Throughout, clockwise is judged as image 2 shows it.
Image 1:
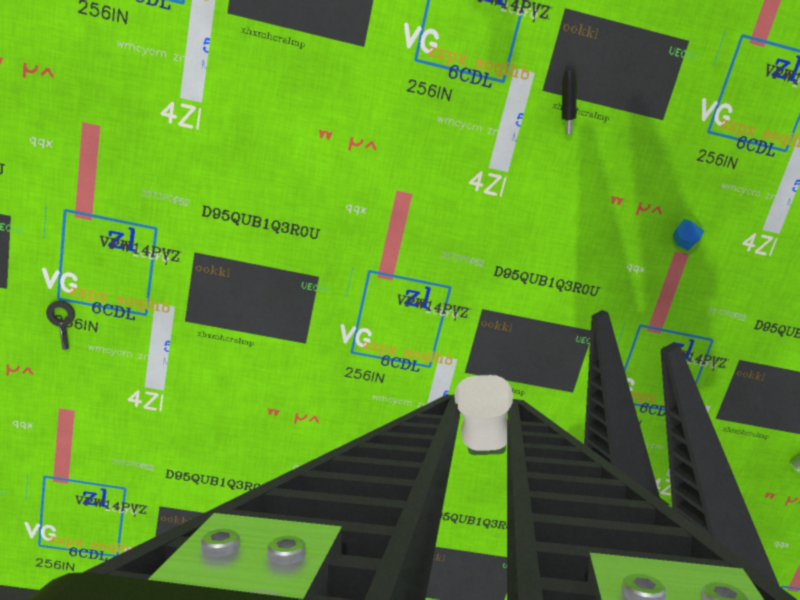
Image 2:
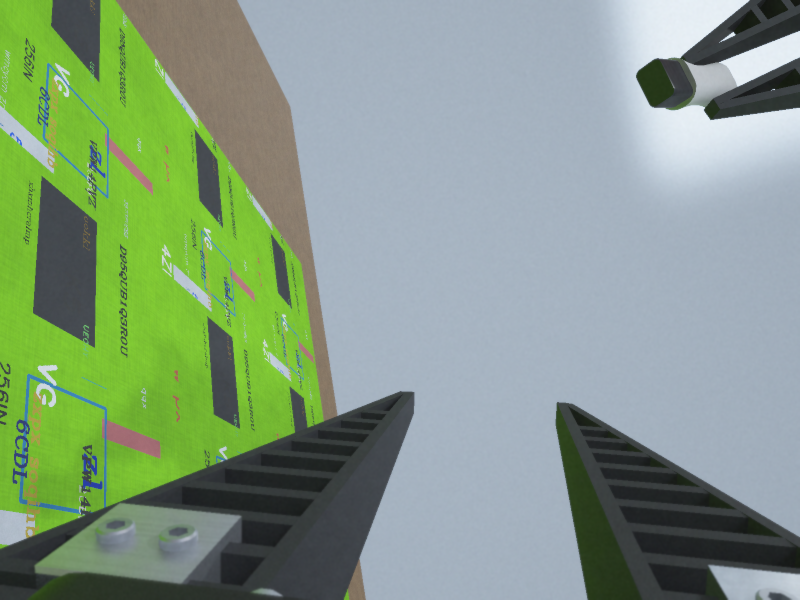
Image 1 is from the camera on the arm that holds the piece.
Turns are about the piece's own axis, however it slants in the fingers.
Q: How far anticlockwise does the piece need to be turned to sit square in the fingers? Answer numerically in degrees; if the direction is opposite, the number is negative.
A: 7
